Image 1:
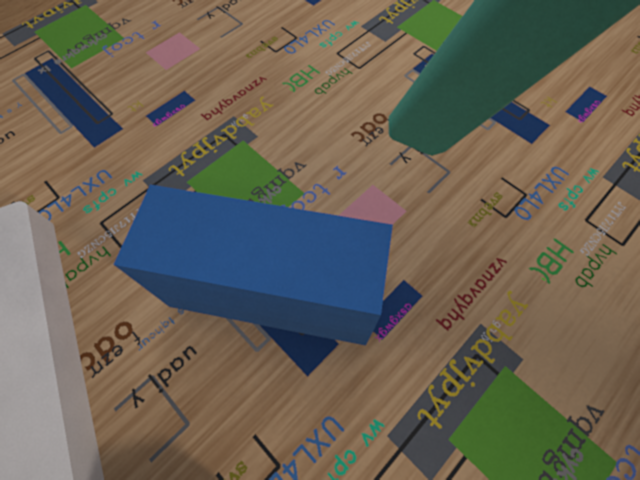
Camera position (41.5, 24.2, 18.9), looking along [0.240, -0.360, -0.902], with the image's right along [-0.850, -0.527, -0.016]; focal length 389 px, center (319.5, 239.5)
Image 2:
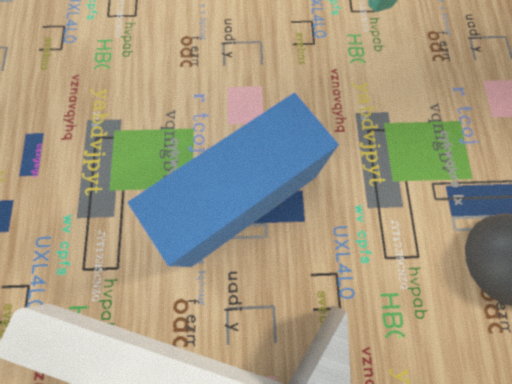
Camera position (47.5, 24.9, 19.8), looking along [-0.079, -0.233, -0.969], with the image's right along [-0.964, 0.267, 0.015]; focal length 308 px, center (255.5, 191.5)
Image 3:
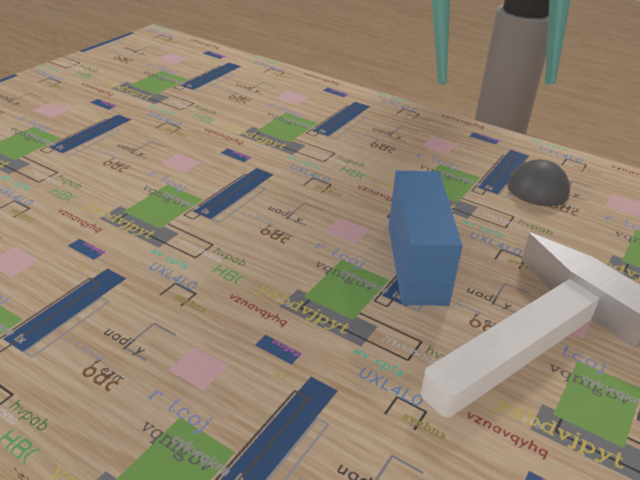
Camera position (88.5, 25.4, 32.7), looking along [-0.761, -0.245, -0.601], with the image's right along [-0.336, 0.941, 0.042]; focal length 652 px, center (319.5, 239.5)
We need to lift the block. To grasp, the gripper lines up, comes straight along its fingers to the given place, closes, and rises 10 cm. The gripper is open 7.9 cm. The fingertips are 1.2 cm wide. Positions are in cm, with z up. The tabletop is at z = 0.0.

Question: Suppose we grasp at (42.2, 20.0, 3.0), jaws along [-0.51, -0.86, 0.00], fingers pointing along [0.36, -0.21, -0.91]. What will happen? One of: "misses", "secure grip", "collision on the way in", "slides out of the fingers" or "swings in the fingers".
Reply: slides out of the fingers
